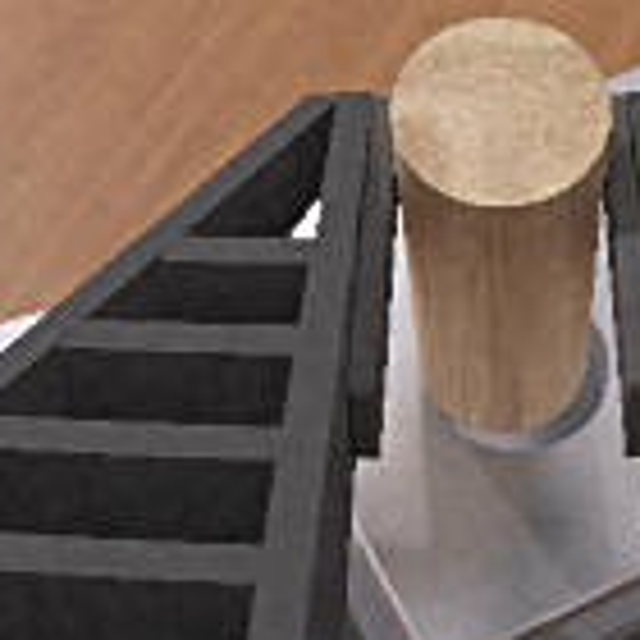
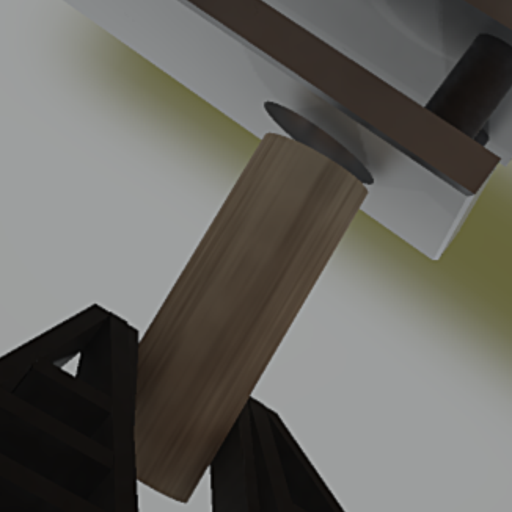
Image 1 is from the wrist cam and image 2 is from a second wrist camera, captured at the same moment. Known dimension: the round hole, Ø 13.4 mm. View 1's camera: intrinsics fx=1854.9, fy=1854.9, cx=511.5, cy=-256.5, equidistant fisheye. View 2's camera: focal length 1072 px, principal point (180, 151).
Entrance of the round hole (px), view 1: (515, 363)
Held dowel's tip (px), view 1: (502, 355)
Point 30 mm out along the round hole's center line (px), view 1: (567, 136)
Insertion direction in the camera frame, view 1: [-0.10, 0.70, 0.71]
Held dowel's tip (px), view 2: (315, 164)
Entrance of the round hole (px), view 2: (317, 143)
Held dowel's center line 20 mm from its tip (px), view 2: (211, 339)
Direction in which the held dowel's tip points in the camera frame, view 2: [0.52, -0.84, 0.14]
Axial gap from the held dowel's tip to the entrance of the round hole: 0.0018 m
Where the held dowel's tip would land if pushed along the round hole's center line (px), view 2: (326, 150)
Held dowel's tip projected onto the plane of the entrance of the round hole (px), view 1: (499, 366)
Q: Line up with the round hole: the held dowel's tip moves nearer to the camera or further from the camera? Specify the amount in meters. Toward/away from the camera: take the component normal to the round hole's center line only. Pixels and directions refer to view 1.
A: 0.0005 m further
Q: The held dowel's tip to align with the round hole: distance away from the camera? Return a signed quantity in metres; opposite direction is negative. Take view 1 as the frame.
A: 0.0005
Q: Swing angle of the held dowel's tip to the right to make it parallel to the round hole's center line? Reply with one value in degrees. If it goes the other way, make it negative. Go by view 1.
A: -5
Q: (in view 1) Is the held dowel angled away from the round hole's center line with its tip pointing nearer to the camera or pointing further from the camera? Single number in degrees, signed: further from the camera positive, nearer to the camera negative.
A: 4
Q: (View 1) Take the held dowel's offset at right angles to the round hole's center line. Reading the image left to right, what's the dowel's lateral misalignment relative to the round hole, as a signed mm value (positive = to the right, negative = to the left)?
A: -1.0 mm
